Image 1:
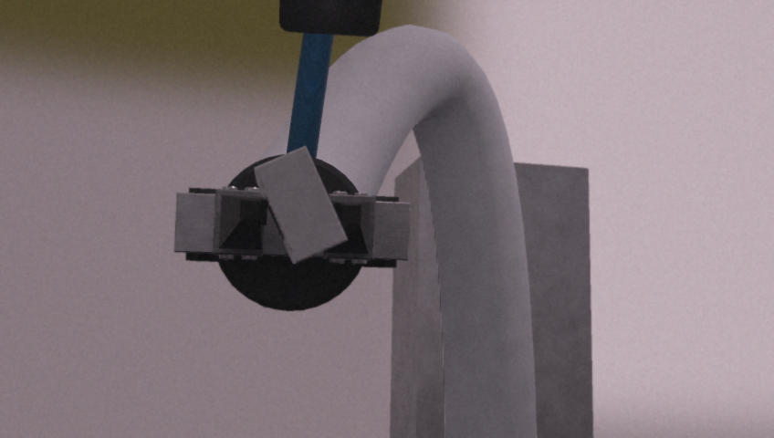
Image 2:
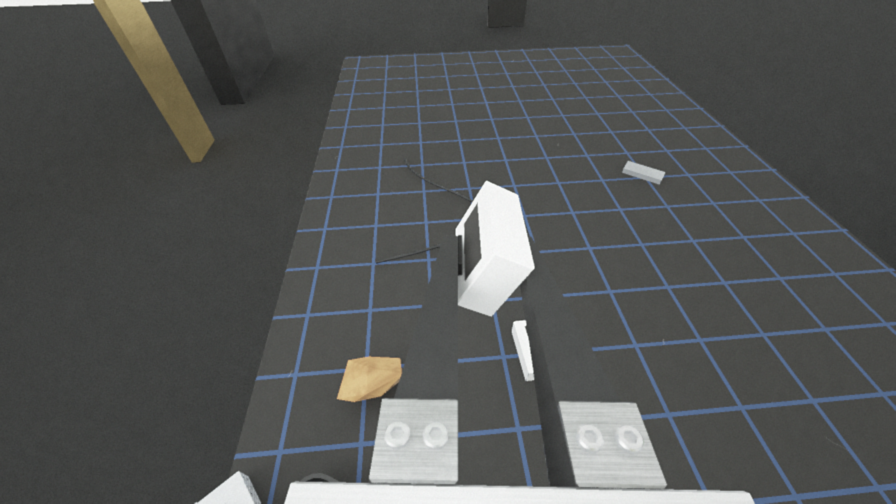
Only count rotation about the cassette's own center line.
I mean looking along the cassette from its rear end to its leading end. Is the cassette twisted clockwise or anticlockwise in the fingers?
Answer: clockwise

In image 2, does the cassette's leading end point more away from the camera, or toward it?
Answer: away
